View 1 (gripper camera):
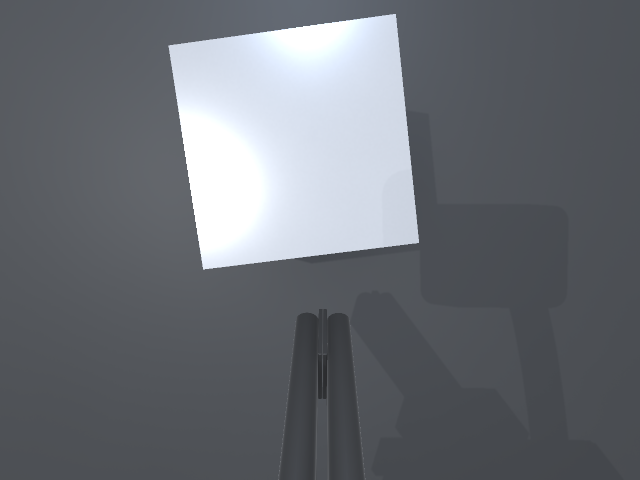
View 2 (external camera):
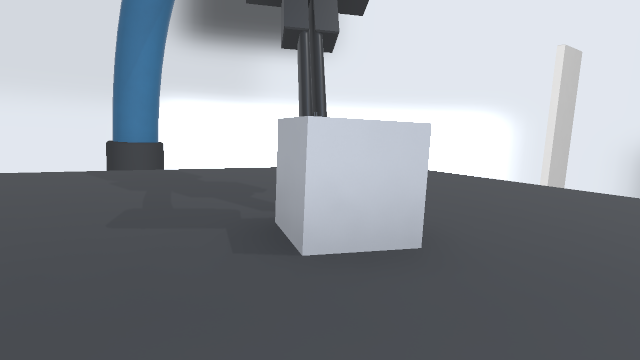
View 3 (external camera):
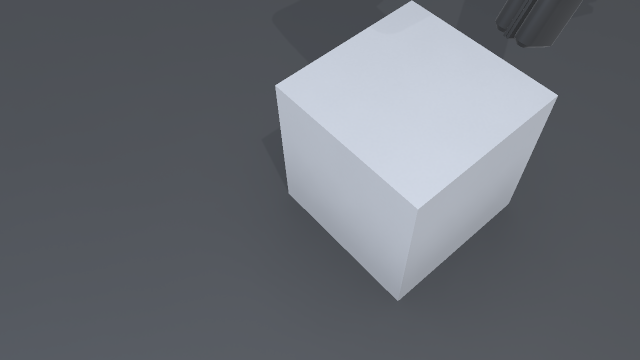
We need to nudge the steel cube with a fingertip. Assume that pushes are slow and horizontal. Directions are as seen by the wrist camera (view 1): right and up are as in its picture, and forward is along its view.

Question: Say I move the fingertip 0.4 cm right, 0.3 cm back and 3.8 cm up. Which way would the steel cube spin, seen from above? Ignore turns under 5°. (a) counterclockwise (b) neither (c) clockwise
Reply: a

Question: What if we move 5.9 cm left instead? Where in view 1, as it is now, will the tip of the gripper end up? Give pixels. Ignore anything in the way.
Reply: (134, 331)

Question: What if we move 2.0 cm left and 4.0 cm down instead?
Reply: (258, 461)

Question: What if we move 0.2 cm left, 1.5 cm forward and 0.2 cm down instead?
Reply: (315, 324)

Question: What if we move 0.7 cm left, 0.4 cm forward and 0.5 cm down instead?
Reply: (300, 342)
